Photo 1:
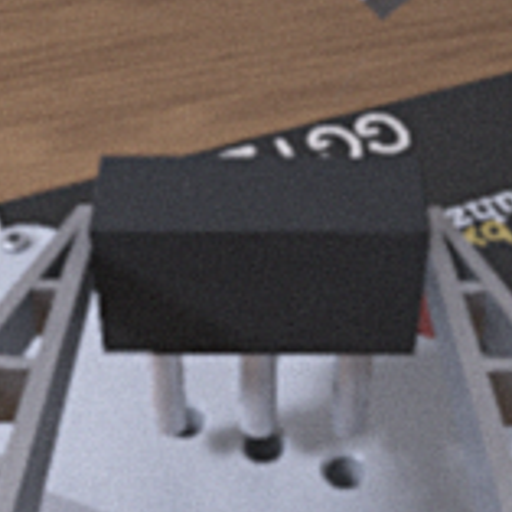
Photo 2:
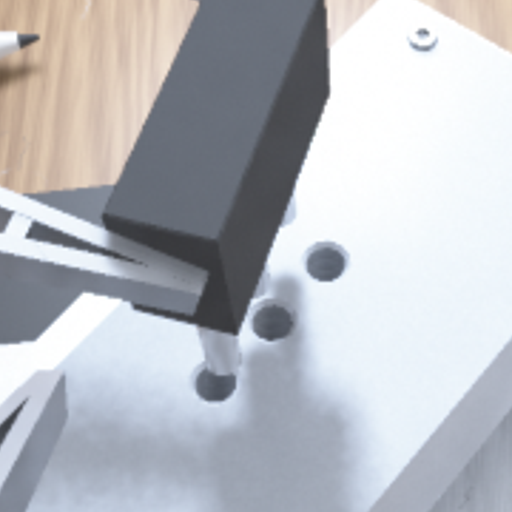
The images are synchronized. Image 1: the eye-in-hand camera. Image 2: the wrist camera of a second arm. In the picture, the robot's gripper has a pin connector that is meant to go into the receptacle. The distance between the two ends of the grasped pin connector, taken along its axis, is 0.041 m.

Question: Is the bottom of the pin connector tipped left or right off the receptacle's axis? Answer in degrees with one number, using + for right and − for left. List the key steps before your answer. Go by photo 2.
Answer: Bottom at (253, 284)
30 mm back along its center line: (229, 152)
If it were straight, that would be at (229, 152)
The difference has a component of 0.0 px left
At about 8.59 px/mm, that's 0.0 / 8.59 = 0.0 mm
Its top leans asin(0.0 / 30) = 0° that way
Answer: 0
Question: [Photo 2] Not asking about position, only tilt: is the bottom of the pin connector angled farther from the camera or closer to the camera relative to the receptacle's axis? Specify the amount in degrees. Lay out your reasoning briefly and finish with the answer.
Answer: If it were straight, the pin connector would be seen about 31° from end-on
It's seen about 31° from end-on
Its top leans 31 - 31 = 0°
Answer: 0 deg
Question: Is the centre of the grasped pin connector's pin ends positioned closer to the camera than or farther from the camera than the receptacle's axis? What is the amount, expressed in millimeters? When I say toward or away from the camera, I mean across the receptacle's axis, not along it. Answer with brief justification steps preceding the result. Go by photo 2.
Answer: Photo 2: bottom at (253, 284), receptacle at (271, 320)
Photo 1: bottom at (258, 423), receptacle at (264, 444)
Let g be the gap along the axis, d the offset away from photo 2's camera, and s the offset to the right in photo 2
s ≈ -1.6 mm
In photo 2 it looks 5.3 mm out along the axis: 0.5 g + 0.87 d + 0.01 s = 5.3
In photo 1 it looks 2.8 mm out along the axis: 0.61 g - 0.37 d + 0.7 s = 2.8
Solving: g = 7.5 mm, d = 1.8 mm
Answer: Farther, 1.8 mm
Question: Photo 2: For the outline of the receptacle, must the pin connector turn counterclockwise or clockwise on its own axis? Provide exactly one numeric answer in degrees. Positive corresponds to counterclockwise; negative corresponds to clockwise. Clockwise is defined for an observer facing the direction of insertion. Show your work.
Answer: Across its bottom, its midline runs from (238, 280) to (268, 287)
Matched to the receptacle, that would run from (241, 275) to (265, 292)
So it's rolled about 22° counterclockwise
Answer: -22
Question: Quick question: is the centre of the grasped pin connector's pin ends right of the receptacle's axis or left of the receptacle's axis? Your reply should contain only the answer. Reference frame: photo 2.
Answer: Left
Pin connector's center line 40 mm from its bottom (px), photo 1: (259, 198)
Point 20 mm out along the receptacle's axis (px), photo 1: (265, 349)
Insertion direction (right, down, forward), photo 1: [0.01, 0.79, 0.62]
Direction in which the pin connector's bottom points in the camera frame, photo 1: [0.01, 0.79, 0.62]
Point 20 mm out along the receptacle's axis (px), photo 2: (258, 243)
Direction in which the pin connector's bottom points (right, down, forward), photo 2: [0.03, 0.50, 0.86]
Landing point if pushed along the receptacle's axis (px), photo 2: (258, 311)
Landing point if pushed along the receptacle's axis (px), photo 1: (258, 457)
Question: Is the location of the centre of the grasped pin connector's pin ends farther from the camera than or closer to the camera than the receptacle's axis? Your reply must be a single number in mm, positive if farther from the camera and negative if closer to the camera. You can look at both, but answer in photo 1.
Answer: -2.3
